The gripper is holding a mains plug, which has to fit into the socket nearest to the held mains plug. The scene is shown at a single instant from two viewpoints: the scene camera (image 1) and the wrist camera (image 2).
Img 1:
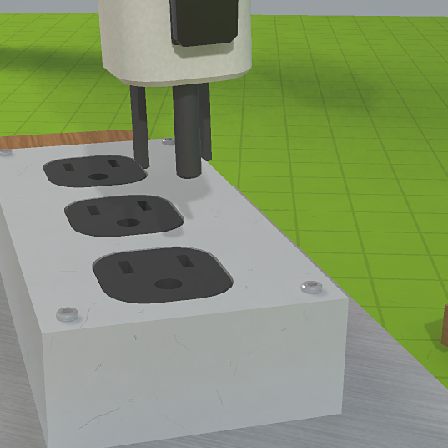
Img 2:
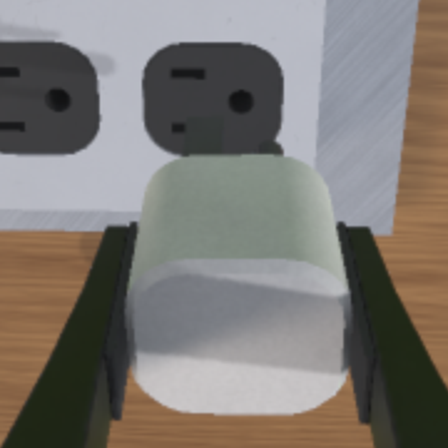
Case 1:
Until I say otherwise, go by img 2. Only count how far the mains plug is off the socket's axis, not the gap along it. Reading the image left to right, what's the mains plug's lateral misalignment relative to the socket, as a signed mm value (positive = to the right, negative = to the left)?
+4 mm

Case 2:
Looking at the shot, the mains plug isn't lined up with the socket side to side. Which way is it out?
Right

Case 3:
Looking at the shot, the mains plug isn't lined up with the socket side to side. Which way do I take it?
Left

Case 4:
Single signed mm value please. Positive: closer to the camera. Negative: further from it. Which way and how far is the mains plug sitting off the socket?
3

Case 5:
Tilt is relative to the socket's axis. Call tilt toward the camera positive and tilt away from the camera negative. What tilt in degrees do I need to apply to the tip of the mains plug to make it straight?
-2°
